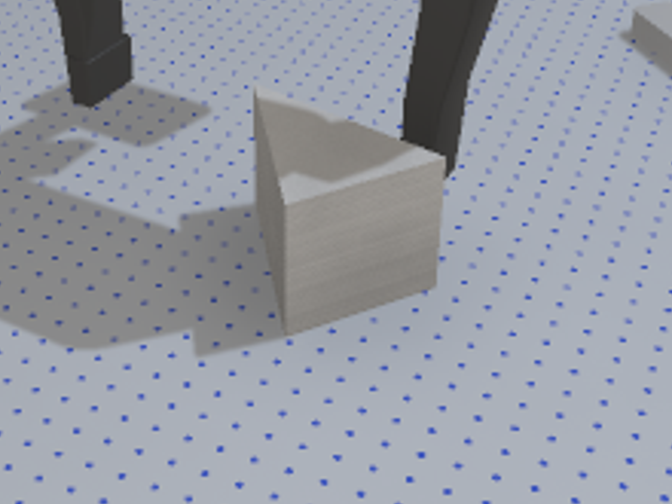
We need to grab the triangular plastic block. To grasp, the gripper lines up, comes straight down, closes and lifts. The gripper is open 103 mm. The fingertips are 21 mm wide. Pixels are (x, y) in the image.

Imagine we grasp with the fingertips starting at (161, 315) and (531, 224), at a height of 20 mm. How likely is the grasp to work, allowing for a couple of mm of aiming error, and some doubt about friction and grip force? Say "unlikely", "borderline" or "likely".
borderline
